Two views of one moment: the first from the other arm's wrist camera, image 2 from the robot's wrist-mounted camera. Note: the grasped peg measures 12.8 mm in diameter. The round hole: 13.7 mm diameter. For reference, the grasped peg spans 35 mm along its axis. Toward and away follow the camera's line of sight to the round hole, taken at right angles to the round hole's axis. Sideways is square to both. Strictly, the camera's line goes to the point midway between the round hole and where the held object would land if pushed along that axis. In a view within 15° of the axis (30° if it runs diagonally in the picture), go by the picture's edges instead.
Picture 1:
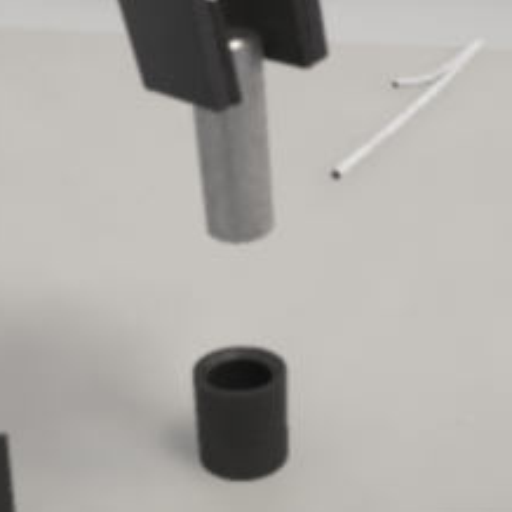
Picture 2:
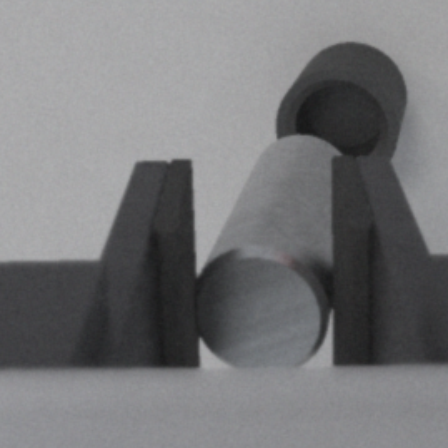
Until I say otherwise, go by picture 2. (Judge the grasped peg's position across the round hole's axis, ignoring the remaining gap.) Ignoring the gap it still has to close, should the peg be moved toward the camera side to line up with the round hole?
No
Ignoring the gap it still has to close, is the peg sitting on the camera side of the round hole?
Yes
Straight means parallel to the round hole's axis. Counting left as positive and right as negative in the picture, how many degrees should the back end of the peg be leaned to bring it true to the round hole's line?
3°
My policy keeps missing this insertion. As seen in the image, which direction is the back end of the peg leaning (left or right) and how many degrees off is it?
Right, 3 degrees
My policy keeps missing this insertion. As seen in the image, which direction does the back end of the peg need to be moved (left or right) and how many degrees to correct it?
Left, 3 degrees
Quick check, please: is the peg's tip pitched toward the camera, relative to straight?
No
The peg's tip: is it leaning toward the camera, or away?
away
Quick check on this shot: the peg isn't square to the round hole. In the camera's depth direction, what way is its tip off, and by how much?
Away from the camera, 2°
